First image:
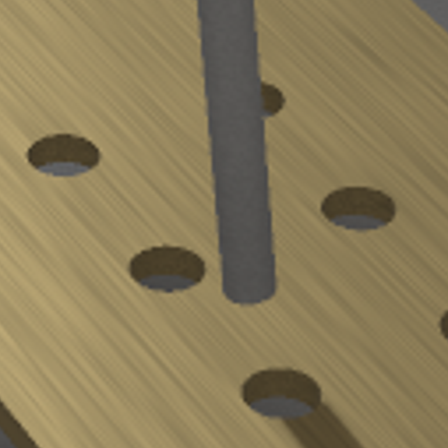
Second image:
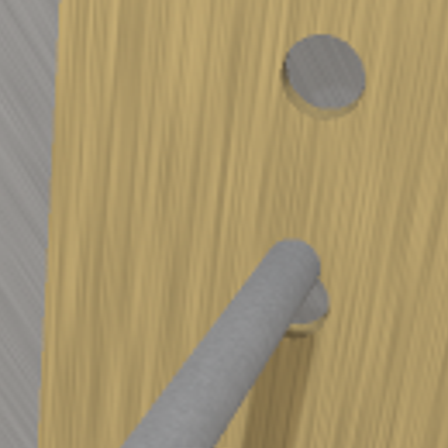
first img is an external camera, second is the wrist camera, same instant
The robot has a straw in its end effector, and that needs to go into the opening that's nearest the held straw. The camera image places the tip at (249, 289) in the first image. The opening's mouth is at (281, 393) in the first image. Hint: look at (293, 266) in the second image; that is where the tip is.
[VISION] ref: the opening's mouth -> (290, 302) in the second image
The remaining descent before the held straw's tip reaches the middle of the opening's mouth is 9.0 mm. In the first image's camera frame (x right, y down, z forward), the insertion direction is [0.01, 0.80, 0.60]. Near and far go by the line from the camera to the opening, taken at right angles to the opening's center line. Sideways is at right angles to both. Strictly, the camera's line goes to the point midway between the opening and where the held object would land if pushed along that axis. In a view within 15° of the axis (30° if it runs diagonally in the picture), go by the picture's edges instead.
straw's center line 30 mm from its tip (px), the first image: (230, 63)
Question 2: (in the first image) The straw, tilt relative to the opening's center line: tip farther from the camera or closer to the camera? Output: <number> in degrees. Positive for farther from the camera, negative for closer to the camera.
-1
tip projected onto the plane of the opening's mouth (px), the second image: (303, 236)
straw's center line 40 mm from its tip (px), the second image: (202, 398)
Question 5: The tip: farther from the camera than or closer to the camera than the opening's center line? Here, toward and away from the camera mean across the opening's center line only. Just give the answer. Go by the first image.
farther
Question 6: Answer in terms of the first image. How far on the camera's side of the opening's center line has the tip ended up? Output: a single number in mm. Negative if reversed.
-7
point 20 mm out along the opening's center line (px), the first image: (288, 250)
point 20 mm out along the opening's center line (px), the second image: (266, 376)
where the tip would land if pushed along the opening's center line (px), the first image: (247, 352)
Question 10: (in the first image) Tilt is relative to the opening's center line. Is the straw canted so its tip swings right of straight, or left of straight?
Right
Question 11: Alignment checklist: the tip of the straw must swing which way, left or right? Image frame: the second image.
left
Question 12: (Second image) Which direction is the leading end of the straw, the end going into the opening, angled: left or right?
right
